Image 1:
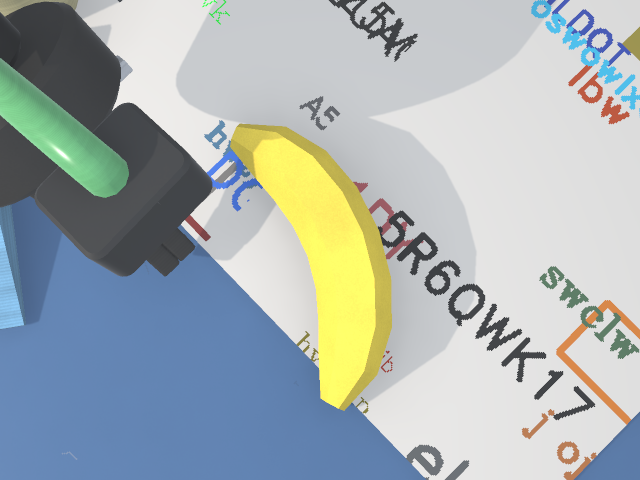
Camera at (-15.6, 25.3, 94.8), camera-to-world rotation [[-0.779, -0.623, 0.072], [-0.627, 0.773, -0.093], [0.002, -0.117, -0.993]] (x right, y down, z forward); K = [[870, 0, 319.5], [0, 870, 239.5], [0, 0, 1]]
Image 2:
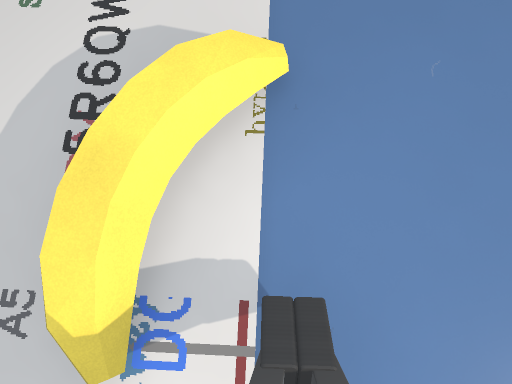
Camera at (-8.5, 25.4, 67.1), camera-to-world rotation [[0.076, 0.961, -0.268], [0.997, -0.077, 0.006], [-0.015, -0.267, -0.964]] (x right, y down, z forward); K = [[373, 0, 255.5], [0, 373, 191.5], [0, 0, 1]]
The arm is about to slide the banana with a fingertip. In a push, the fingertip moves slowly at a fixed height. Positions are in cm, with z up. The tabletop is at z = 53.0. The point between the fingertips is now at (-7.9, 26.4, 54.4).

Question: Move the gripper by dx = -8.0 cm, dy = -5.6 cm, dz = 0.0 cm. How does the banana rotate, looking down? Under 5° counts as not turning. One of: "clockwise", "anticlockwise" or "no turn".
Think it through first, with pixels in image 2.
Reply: The push goes from (292, 311) to (124, 103).
In image 2, it goes mostly up.
The center of mass is at (145, 166).
The push's line passes right of the center of mass.
Pushing up, right of the center of mass, turns it counterclockwise.
Answer: anticlockwise
